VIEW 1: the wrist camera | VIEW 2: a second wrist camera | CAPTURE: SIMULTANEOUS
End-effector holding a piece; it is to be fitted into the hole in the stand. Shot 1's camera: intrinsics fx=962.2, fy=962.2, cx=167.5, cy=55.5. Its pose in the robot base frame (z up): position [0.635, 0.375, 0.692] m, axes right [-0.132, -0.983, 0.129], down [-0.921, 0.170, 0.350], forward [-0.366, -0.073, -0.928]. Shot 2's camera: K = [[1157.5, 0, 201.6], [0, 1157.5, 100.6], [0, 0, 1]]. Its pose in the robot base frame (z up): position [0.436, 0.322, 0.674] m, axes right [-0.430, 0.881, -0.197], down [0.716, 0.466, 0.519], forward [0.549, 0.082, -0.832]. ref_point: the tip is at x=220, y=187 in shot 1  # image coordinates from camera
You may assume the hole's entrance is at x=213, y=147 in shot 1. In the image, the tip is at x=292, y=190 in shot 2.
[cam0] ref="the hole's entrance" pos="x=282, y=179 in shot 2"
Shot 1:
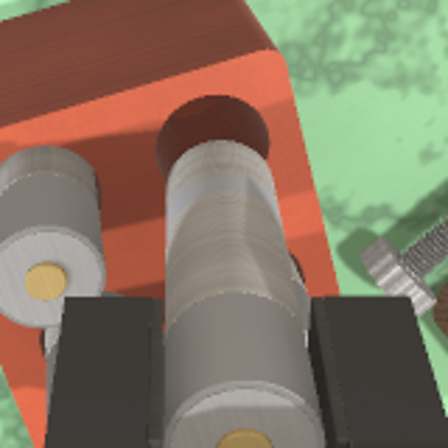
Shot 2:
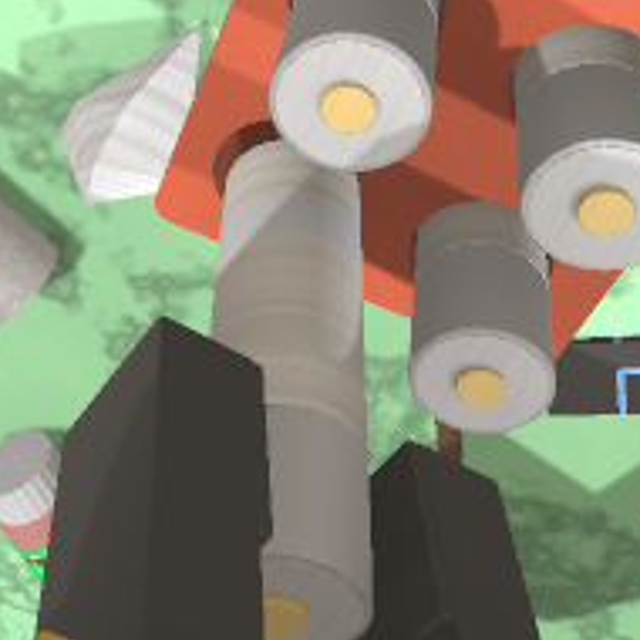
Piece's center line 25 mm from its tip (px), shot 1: x=226, y=257
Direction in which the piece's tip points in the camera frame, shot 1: [0.01, -0.35, 0.94]
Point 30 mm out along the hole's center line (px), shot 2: x=253, y=299
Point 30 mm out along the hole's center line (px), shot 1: x=242, y=223
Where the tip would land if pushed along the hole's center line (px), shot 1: x=213, y=169
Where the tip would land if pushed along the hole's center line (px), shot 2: x=298, y=161
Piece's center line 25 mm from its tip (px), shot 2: x=287, y=306

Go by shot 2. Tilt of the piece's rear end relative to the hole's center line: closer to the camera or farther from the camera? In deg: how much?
4° farther

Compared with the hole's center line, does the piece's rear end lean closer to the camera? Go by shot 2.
No

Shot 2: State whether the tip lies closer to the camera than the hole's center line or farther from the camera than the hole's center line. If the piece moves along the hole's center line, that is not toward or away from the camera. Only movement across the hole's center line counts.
Closer
